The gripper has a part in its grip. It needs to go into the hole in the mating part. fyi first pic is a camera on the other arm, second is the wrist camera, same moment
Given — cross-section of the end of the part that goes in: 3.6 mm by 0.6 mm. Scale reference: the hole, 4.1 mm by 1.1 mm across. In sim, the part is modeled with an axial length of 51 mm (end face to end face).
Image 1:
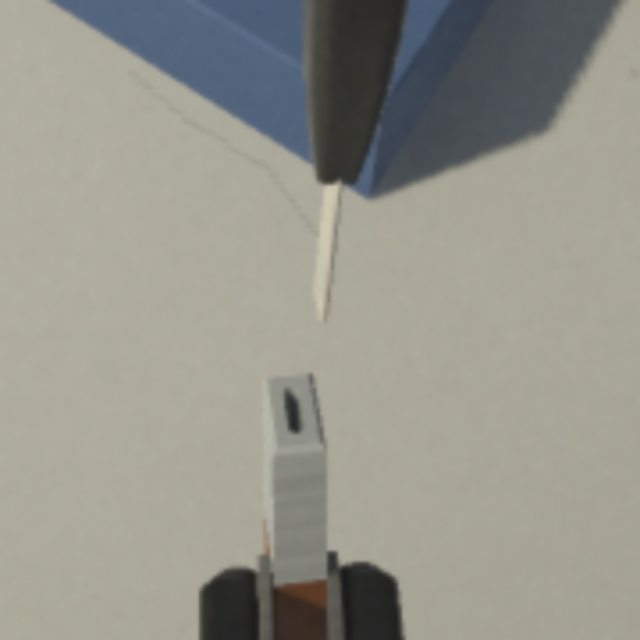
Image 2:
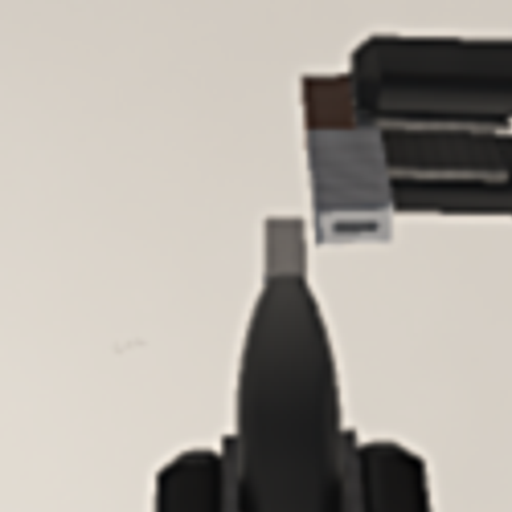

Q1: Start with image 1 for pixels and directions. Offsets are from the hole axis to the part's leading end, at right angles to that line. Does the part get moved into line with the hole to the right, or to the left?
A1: left
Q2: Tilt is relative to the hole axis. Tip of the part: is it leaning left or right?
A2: Left.
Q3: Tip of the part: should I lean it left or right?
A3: Right.
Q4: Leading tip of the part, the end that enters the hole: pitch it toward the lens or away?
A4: Away
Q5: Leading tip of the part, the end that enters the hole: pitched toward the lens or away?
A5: Toward the lens
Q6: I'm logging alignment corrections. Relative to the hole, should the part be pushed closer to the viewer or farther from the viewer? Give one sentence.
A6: It should be pushed closer to the viewer.
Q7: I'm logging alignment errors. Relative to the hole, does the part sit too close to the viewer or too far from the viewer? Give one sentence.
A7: It sits too far from the viewer.
